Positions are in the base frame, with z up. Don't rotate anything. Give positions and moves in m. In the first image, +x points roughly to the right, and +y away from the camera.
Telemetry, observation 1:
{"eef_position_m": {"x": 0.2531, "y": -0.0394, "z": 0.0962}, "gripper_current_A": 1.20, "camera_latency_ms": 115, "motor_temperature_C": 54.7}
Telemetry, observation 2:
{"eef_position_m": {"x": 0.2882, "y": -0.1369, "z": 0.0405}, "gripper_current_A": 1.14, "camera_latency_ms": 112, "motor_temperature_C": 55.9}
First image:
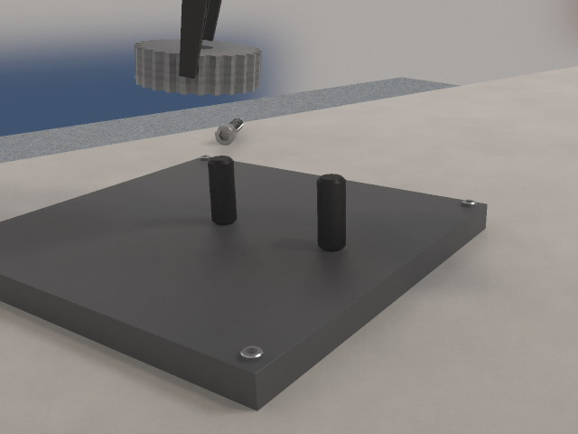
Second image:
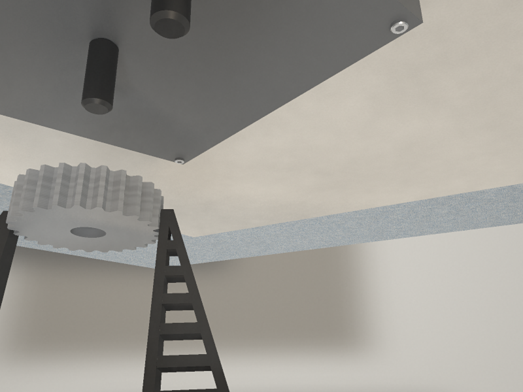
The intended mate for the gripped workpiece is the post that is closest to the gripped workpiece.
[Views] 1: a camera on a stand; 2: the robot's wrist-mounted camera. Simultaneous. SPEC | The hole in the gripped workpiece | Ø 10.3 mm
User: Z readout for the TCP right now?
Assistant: 0.0405
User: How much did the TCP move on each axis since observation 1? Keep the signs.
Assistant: {"x": 0.0351, "y": -0.0975, "z": -0.0557}
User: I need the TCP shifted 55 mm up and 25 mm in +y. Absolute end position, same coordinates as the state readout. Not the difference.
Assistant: {"x": 0.2882, "y": -0.1119, "z": 0.0955}
